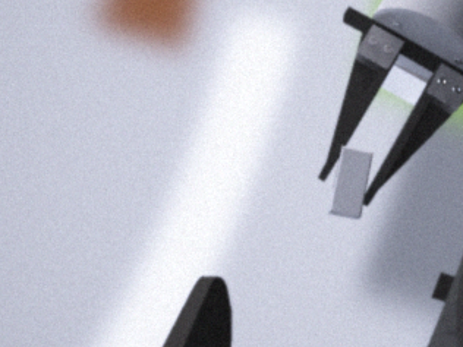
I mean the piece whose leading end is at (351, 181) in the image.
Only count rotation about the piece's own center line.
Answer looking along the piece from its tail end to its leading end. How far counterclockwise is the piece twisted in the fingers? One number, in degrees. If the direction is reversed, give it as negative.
-19
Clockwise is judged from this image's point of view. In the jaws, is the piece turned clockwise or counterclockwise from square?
Counterclockwise
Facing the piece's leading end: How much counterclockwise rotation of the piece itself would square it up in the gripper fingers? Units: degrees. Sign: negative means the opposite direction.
-19
